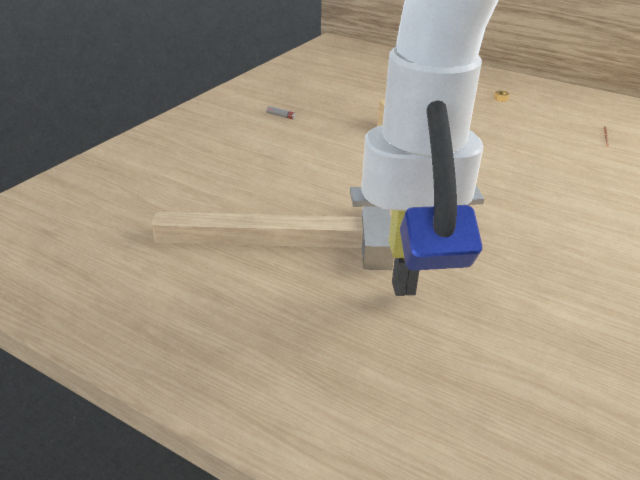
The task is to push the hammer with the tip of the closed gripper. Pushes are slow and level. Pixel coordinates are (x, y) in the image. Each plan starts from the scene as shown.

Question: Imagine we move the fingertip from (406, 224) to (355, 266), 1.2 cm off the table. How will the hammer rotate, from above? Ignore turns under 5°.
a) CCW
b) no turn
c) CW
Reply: c

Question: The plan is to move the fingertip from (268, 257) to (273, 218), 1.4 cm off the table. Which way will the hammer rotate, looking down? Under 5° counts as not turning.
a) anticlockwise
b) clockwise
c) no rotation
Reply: b

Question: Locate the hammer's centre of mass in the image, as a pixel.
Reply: (362, 231)

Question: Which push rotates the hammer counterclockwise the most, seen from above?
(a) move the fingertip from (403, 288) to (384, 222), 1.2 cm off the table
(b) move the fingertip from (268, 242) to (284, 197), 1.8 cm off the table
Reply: (a)

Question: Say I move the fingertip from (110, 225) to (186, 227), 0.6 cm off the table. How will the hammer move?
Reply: It slides along with almost no turn.

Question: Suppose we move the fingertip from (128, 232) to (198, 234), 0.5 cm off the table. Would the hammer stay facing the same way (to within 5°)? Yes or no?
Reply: Yes
